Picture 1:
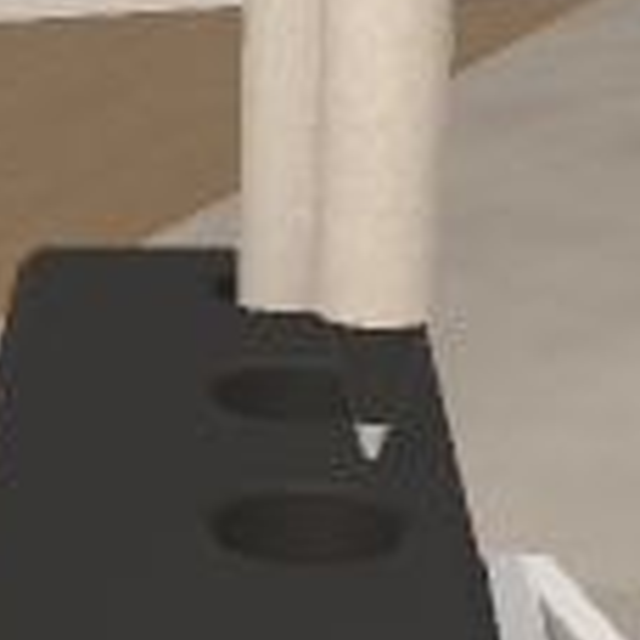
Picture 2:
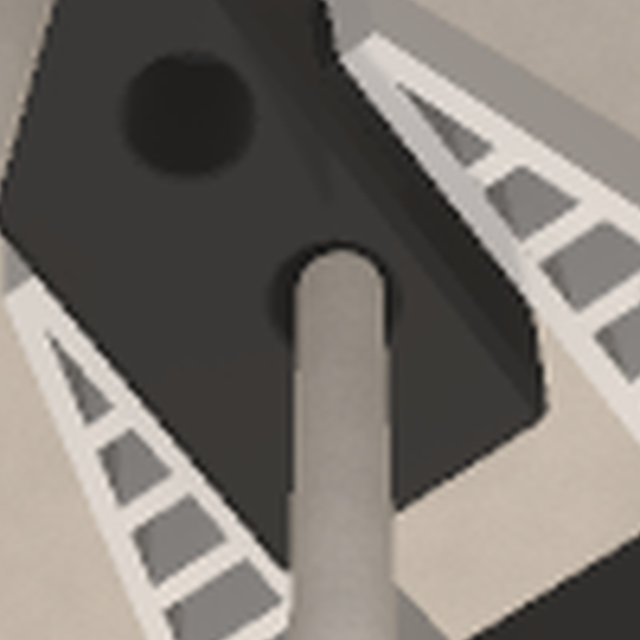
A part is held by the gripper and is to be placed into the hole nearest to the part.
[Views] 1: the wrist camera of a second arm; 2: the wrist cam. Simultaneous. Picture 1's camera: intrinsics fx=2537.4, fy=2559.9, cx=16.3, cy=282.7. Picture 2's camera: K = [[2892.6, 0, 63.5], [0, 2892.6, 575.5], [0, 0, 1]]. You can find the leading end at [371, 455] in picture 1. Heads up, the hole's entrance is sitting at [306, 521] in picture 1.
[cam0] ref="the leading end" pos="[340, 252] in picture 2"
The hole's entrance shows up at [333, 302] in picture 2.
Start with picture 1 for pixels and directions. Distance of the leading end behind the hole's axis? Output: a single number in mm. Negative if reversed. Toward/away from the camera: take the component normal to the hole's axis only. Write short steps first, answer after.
Picture 1: leading end at [371, 455], hole at [306, 521]
Picture 2: leading end at [340, 252], hole at [333, 302]
Let g be the gap along the axis, d the offset away from picture 1's camera, and s the offset to the right in picture 1
s ≈ 3.6 mm
In picture 1 it looks 3.9 mm out along the axis: 0.92 g + 0.39 d - 0.01 s = 3.9
In picture 2 it looks -4.4 mm out along the axis: 0.38 g - 0.78 d - 0.5 s = -4.4
Solving: g = 2.4 mm, d = 4.5 mm
So: 4.5
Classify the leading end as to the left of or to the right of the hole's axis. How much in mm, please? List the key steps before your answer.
Leading end at [371, 455], hole at [306, 521]
Gap along the axis ≈ 2.4 mm
Pushed straight in, it lands at [369, 493]
Its miss has a component of 61.9 px to the right
Scale that way ≈ 17.25 px/mm
Offset = 61.9 / 17.25 = 3.6 mm
So: Right, 3.6 mm
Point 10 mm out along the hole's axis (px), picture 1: [311, 356]
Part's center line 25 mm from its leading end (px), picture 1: [385, 35]
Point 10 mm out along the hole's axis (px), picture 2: [333, 346]
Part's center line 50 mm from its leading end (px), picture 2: [342, 504]
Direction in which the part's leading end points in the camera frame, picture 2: [0.08, -0.47, 0.88]
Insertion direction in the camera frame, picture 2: [0.08, -0.47, 0.88]
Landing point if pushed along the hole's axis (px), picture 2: [340, 242]
